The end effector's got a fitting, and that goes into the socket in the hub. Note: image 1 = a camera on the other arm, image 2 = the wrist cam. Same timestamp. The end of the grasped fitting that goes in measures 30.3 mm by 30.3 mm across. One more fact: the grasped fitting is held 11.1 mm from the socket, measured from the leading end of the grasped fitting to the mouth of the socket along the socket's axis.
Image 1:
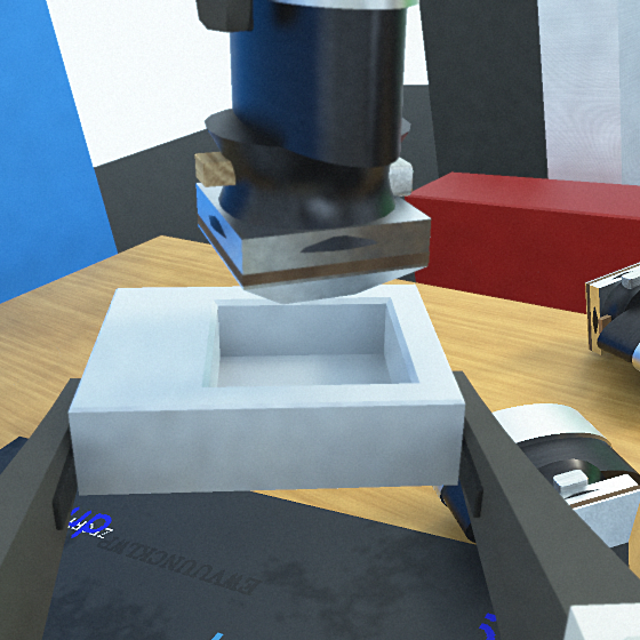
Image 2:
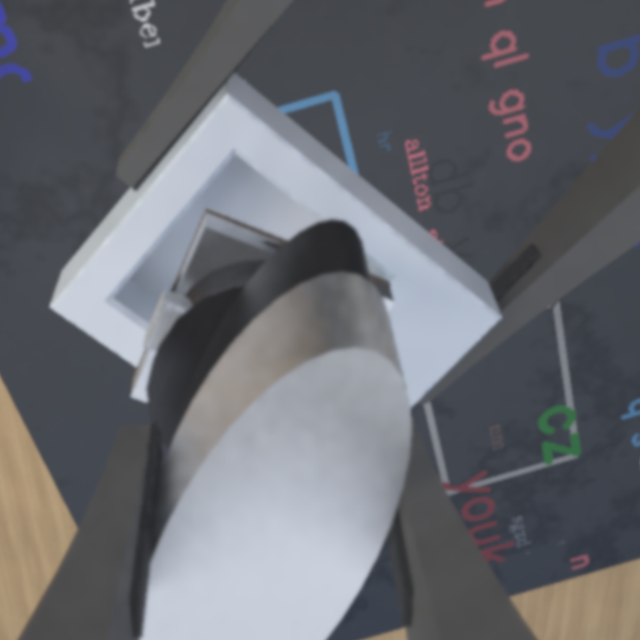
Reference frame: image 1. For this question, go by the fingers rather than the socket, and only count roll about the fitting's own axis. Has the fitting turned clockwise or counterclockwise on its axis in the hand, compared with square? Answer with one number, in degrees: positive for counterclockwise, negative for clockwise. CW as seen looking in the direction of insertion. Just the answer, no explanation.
-25

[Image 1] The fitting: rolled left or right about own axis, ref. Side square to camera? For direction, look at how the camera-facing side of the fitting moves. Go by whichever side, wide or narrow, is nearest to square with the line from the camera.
Right

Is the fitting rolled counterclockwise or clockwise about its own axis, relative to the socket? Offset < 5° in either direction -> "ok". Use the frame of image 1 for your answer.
Counterclockwise

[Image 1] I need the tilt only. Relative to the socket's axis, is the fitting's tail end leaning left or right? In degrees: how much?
0°

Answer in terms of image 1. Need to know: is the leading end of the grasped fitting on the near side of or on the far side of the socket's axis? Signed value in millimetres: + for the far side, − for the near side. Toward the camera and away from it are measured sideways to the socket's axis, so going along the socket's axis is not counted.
-2.4

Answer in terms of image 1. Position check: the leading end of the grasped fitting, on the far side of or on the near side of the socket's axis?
Near side

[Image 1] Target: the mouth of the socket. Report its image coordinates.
(306, 337)

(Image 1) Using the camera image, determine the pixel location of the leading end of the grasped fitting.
(306, 285)

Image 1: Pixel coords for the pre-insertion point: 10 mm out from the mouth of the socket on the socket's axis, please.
(306, 286)

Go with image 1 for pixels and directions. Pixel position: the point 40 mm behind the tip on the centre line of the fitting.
(307, 42)

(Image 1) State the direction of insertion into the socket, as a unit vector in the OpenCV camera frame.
[-0.01, 0.90, 0.43]

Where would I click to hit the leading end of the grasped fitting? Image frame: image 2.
(259, 307)

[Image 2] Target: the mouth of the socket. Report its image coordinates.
(250, 288)

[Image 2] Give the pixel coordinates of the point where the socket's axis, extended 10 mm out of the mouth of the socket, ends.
(250, 313)

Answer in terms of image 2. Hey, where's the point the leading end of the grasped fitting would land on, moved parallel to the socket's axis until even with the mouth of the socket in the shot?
(259, 279)

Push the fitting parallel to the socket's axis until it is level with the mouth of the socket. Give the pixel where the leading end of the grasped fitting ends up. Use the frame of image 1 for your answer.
(306, 343)

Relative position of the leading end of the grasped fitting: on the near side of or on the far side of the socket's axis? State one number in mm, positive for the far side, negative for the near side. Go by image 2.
-1.7

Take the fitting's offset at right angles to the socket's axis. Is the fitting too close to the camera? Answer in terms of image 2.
Yes.
